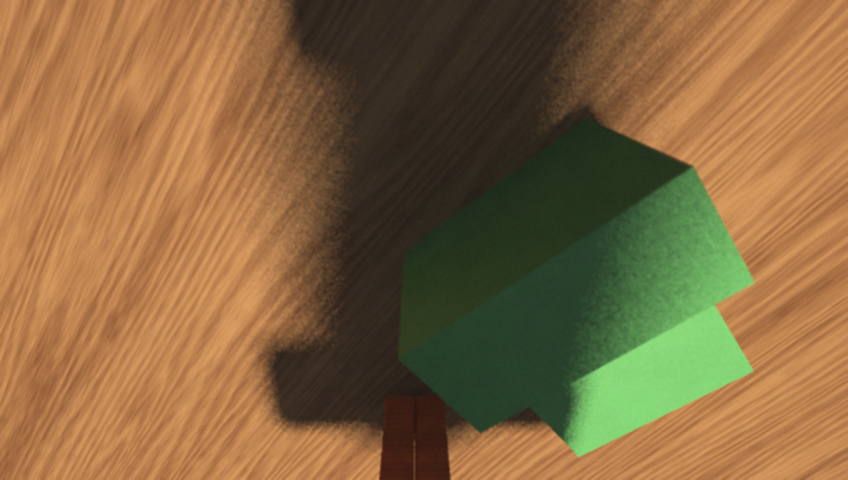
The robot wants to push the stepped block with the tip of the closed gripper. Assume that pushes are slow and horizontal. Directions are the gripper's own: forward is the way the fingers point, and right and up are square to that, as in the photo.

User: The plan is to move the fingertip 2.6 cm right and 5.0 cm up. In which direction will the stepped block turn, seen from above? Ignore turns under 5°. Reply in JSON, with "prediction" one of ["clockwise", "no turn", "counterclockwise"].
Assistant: {"prediction": "clockwise"}
